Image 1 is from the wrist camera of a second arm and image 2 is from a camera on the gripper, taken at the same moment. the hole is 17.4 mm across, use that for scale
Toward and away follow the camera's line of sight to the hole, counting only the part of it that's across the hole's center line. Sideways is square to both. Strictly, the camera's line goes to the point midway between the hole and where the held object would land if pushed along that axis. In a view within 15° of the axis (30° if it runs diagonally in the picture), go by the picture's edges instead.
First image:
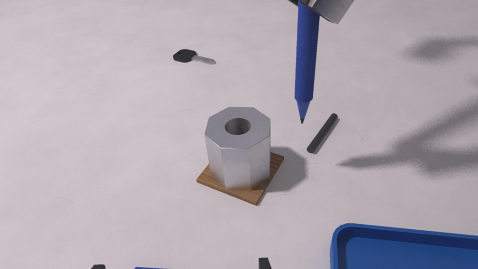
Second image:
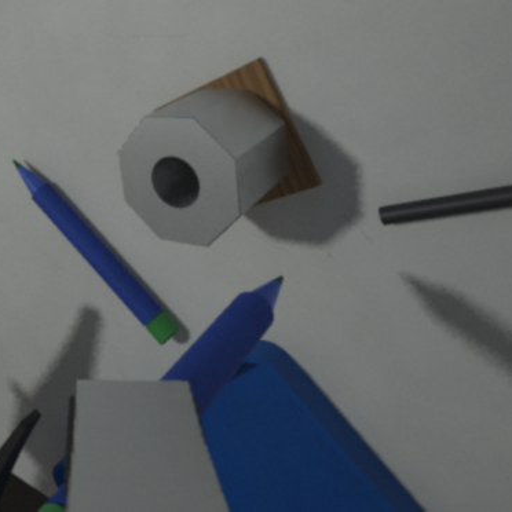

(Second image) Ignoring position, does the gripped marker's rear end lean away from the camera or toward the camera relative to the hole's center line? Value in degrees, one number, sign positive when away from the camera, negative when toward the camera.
-0.7
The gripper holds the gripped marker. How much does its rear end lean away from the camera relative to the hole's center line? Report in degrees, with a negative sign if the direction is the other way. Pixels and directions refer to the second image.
-0.7
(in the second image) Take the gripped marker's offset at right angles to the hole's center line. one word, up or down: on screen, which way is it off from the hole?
down
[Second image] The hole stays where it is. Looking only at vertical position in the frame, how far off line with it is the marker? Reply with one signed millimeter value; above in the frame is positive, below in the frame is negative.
-41.5 mm
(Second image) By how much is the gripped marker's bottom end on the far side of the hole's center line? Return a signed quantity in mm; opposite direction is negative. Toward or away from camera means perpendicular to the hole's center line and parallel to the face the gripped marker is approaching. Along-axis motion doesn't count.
-5.2
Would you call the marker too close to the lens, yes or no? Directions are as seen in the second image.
Yes
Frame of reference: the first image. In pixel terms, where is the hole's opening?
(237, 126)
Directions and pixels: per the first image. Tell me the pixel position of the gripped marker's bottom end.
(302, 123)
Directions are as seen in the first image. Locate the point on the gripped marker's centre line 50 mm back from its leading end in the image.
(306, 53)
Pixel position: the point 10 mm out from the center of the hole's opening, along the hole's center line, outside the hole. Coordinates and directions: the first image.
(236, 114)
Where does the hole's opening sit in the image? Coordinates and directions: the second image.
(175, 182)
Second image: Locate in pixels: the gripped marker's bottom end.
(281, 277)
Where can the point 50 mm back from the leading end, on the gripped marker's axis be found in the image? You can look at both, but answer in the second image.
(201, 372)
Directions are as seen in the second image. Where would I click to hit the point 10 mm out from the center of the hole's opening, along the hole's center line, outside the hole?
(158, 193)
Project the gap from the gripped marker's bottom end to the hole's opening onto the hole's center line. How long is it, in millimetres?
0.2 mm
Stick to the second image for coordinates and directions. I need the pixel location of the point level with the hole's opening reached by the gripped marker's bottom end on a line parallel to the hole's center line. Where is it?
(282, 277)
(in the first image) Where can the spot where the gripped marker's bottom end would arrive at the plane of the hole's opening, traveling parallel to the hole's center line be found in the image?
(302, 123)
